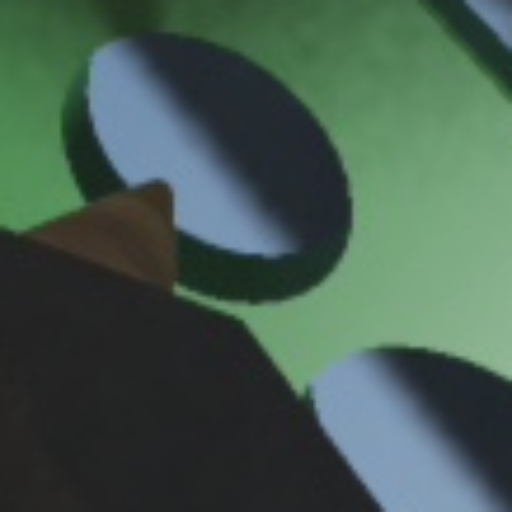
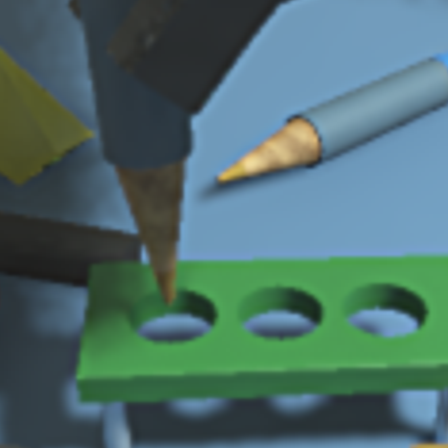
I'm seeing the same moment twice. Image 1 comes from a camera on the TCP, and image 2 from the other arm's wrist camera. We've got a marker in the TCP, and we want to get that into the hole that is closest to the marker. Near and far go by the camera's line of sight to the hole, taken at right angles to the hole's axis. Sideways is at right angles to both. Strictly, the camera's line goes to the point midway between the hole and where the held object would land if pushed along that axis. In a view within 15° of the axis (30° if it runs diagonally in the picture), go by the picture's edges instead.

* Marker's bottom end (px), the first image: (160,191)
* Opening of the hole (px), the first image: (197,165)
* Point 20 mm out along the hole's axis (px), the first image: (120,317)
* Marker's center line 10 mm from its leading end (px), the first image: (123,249)
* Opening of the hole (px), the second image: (173,315)
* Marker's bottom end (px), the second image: (168,301)
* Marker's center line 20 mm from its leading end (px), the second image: (156,210)
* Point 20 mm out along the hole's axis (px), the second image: (168,230)
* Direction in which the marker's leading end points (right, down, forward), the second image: [0.03, 0.85, 0.53]
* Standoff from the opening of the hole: 4 mm
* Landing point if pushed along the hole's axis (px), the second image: (169,319)
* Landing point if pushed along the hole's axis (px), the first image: (175,164)
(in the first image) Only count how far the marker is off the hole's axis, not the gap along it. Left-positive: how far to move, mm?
-1 mm
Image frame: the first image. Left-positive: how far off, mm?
1 mm
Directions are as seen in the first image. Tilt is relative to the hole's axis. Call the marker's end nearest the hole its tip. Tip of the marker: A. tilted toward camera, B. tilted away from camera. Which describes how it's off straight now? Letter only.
B
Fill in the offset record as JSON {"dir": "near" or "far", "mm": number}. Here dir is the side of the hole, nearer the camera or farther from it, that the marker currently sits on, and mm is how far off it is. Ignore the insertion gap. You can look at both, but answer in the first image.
{"dir": "far", "mm": 1}
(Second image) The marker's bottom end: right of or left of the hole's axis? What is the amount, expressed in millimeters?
1 mm left
